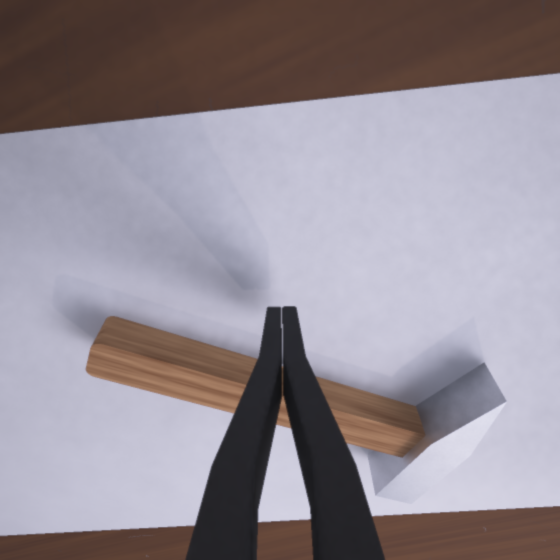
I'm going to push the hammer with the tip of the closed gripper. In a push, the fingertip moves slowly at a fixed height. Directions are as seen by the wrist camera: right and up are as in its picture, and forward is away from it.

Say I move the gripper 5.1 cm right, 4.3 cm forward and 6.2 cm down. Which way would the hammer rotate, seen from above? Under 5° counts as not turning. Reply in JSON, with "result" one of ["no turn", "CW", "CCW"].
{"result": "CCW"}
